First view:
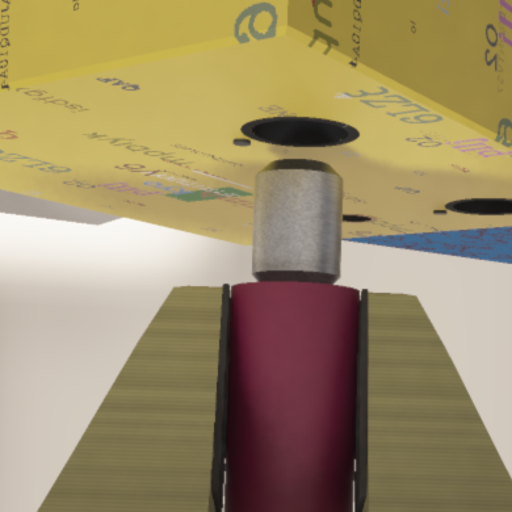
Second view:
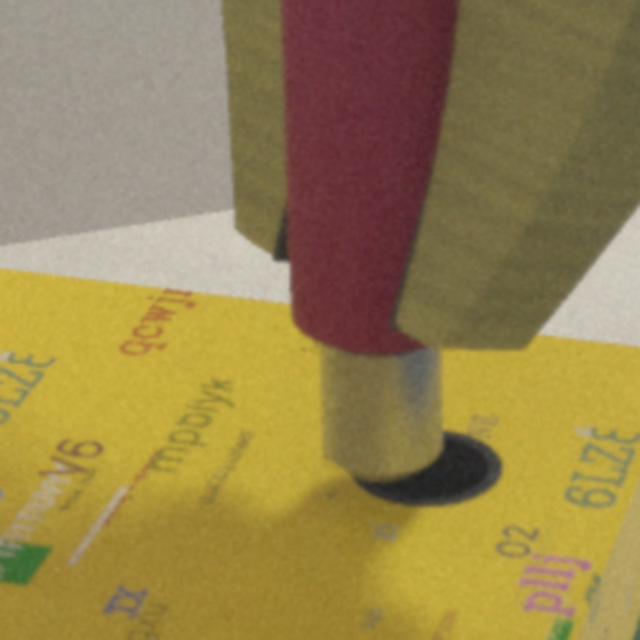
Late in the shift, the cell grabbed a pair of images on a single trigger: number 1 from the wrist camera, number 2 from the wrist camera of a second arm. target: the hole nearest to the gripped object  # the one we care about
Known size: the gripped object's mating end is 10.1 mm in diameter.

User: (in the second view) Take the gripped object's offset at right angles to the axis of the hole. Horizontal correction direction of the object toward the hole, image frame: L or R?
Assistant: R
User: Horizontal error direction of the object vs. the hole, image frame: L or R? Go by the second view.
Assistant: L
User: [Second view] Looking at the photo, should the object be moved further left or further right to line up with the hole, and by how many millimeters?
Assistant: Further right, 4 mm
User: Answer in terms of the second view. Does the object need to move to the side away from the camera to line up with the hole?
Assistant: Yes
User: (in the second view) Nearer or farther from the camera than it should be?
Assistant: nearer
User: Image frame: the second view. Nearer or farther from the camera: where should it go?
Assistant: farther
